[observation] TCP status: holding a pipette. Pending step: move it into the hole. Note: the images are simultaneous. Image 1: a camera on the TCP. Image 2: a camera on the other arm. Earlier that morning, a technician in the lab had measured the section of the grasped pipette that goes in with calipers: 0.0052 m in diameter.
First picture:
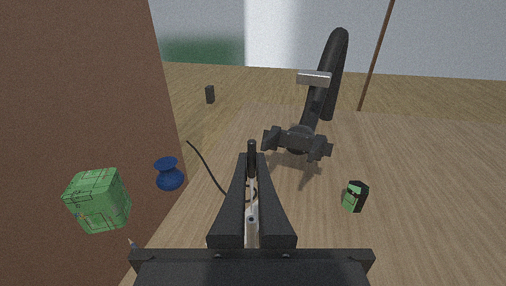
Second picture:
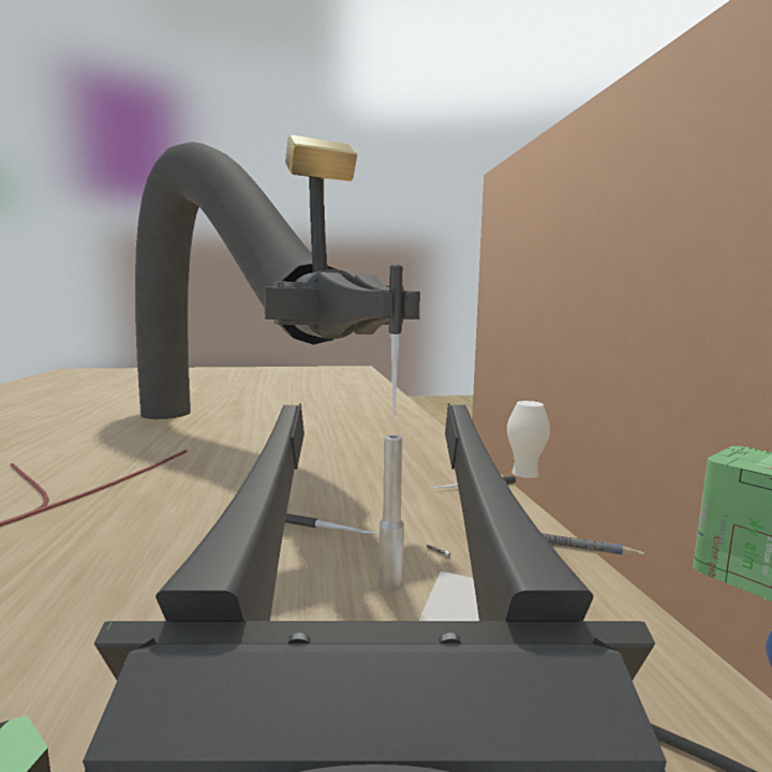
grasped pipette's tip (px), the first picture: (251, 212)
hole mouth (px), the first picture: (251, 219)
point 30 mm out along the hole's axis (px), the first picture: (251, 201)
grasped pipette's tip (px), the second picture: (393, 419)
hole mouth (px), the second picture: (393, 436)
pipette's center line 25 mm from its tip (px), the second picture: (394, 380)
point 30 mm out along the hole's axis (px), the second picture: (394, 390)
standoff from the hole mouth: 11.2 mm
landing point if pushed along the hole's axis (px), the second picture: (393, 436)
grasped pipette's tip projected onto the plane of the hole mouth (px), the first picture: (251, 219)
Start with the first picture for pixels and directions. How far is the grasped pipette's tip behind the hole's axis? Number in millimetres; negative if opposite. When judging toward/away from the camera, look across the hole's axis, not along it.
+0.1
